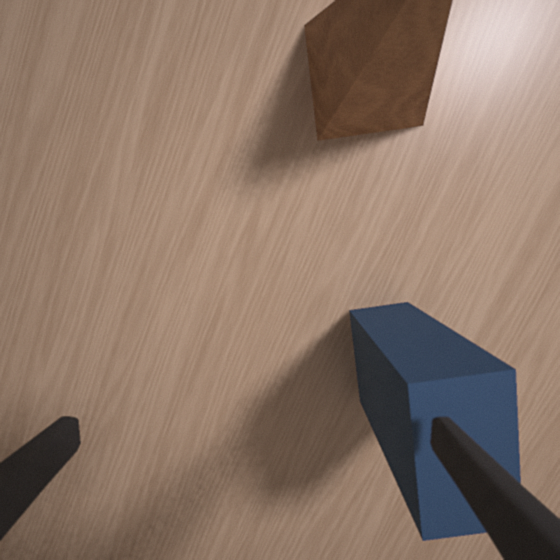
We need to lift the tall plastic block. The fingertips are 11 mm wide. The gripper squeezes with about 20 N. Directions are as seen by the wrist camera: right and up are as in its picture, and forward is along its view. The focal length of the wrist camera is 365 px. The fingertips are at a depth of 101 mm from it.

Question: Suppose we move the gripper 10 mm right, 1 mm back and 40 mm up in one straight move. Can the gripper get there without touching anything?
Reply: Yes

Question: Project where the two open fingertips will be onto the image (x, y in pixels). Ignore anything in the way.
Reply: (115, 286) and (469, 287)

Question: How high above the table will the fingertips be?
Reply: 89 mm
